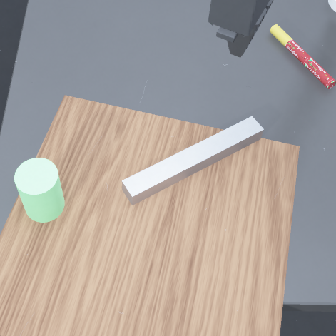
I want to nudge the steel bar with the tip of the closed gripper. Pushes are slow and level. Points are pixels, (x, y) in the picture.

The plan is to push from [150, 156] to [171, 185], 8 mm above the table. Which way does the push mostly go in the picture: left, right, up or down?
down

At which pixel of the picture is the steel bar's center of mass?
[194, 159]

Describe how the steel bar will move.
It slides, and turns counterclockwise by about 20° (seen from above).
